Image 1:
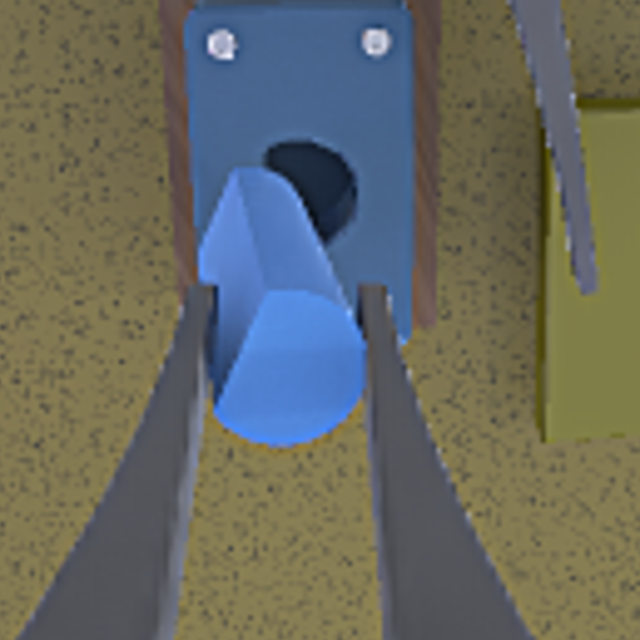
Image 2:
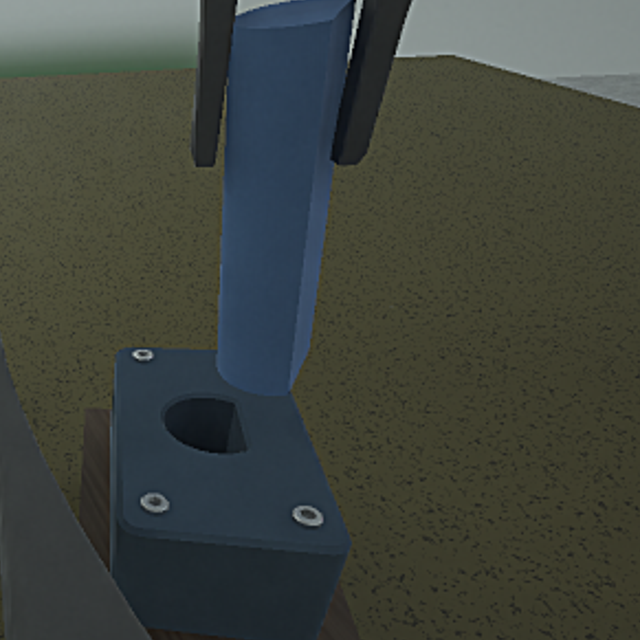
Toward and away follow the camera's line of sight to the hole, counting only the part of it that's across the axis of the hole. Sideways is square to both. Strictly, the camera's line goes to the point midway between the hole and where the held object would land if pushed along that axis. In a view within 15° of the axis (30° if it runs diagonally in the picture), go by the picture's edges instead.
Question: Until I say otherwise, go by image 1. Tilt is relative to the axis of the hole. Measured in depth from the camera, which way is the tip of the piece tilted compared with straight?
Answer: Away from the camera
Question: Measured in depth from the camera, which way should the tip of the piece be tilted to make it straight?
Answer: Toward the camera
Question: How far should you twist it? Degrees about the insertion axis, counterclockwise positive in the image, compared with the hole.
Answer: +25
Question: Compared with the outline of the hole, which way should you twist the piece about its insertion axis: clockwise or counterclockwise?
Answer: Twist it counterclockwise.
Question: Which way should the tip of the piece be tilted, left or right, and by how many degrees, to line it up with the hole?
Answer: Right, 6 degrees
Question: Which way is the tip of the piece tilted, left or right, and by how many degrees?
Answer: Left, 6 degrees
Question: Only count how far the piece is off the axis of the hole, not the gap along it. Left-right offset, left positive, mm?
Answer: 7.1 mm
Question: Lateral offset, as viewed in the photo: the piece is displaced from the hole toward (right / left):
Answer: Left
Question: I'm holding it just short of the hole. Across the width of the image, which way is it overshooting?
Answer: To the left.
